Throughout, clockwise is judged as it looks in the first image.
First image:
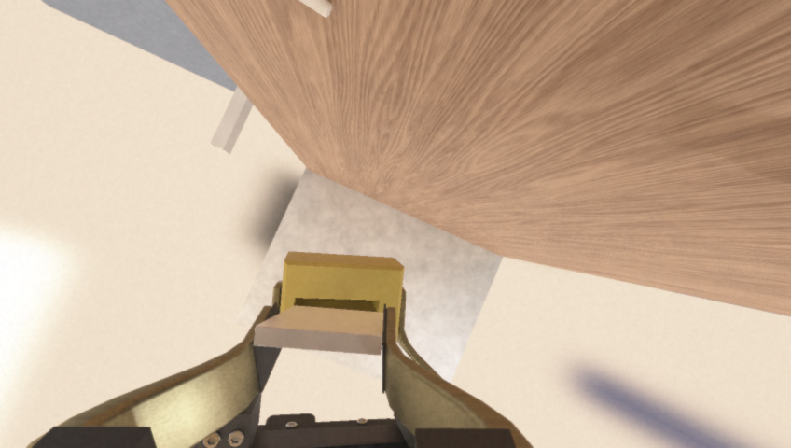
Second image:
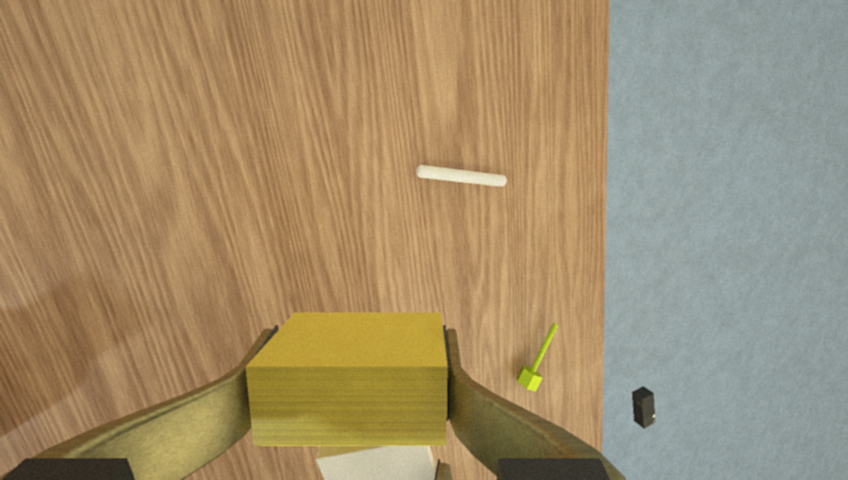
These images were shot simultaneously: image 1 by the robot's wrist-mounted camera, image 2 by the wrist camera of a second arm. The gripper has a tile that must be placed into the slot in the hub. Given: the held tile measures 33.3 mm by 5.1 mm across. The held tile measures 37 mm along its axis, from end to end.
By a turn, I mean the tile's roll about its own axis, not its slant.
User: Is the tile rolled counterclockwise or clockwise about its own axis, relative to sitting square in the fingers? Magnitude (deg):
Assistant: 4° clockwise
